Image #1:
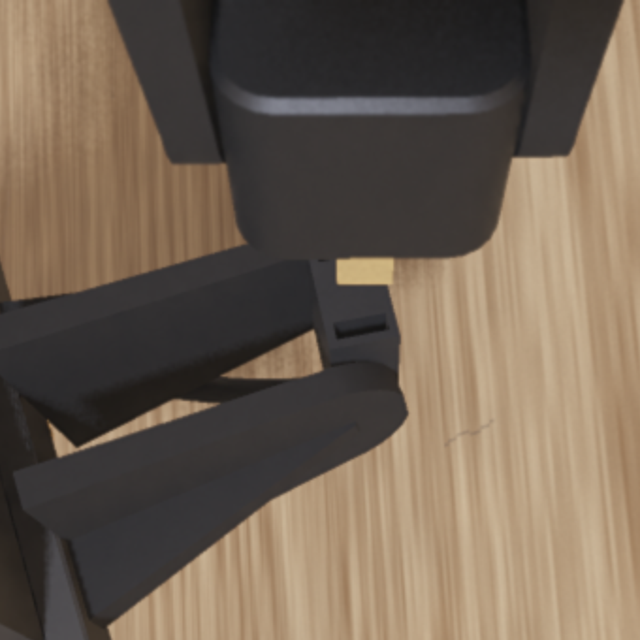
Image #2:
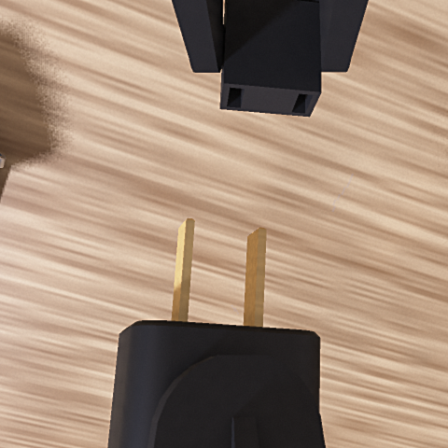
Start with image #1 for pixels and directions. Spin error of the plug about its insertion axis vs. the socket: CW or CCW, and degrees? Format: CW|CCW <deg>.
CW 11
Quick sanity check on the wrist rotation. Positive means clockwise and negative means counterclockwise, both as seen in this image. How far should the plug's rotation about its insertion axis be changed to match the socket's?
-11°
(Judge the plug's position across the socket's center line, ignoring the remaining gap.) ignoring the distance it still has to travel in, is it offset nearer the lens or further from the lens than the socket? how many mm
nearer the lens, 7.5 mm
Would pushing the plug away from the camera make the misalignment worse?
No
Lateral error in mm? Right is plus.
1.7 mm
